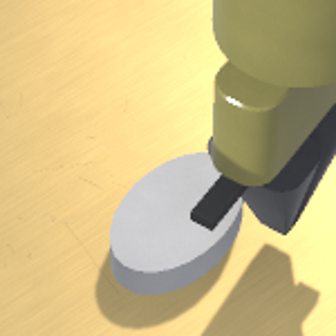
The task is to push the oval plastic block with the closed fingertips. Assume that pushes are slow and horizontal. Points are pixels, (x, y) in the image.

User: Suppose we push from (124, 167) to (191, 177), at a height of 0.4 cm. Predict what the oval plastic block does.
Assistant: It slides, and turns clockwise by about 30° (seen from above).
